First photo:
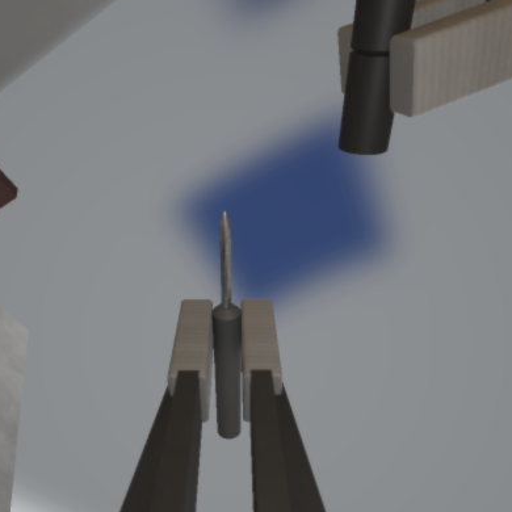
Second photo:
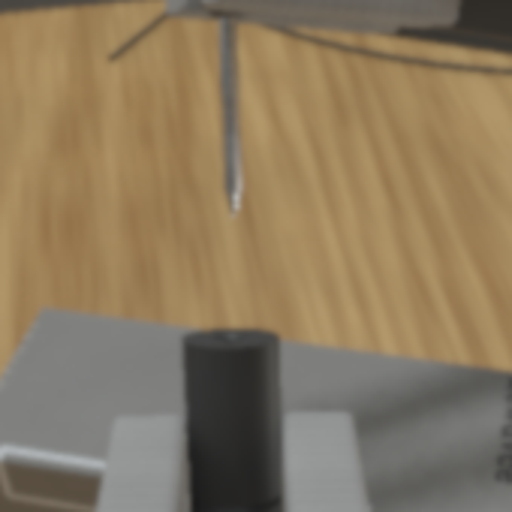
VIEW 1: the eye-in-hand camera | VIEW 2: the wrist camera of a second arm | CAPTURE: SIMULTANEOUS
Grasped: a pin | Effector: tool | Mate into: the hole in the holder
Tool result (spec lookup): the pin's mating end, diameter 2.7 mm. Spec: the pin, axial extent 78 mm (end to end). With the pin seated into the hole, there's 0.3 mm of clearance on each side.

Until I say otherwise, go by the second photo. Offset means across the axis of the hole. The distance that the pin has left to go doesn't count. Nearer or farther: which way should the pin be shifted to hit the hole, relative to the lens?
Nearer

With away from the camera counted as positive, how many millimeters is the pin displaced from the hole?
35.4 mm

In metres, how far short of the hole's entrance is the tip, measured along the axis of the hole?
0.0105 m

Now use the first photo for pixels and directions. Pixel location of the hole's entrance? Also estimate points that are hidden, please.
(362, 147)

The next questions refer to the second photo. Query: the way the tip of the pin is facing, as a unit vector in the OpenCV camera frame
[0.01, 0.93, 0.36]

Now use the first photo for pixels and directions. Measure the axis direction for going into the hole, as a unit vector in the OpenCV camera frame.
[0.00, -0.79, -0.62]

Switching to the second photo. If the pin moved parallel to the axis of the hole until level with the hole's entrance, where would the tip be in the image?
(235, 288)

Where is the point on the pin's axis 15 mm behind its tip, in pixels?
(230, 106)

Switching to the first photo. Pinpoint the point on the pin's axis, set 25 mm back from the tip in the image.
(226, 301)

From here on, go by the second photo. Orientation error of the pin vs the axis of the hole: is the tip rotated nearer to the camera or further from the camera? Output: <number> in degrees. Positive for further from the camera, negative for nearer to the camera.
0

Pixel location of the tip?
(232, 216)

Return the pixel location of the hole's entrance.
(230, 337)

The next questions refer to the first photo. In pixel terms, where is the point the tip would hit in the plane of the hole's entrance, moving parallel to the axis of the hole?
(223, 165)

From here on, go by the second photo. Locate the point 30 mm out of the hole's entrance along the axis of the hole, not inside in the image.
(221, 63)

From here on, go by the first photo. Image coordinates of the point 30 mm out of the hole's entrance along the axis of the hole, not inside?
(345, 259)

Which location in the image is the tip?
(224, 211)
